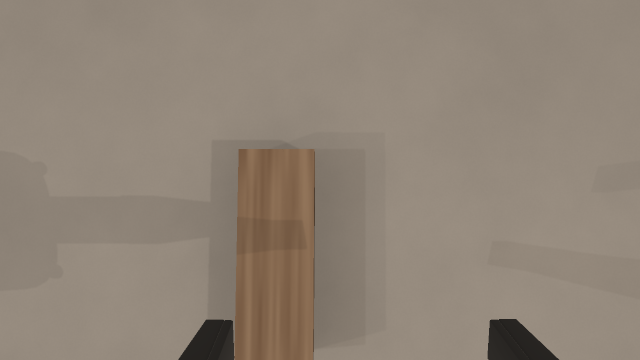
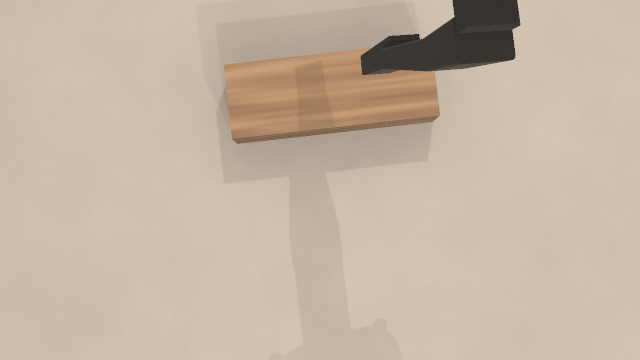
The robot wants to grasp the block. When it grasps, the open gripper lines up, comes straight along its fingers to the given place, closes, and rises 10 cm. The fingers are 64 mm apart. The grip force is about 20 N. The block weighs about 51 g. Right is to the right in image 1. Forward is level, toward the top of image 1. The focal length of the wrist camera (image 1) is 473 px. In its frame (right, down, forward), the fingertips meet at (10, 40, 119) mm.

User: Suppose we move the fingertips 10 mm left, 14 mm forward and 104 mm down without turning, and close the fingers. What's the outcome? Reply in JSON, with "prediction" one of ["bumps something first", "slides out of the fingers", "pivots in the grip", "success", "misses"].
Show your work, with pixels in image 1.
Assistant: Open fingertips: (252, 253) and (388, 252)
Their height above the table: 10 mm
Way in: a finger hits the block at (236, 278).
Answer: {"prediction": "bumps something first"}

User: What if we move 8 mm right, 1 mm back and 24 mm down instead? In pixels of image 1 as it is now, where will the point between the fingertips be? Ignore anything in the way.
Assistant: (379, 323)

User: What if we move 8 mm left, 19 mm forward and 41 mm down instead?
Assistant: (328, 251)

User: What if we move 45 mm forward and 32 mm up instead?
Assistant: (373, 139)

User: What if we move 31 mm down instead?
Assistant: (351, 313)
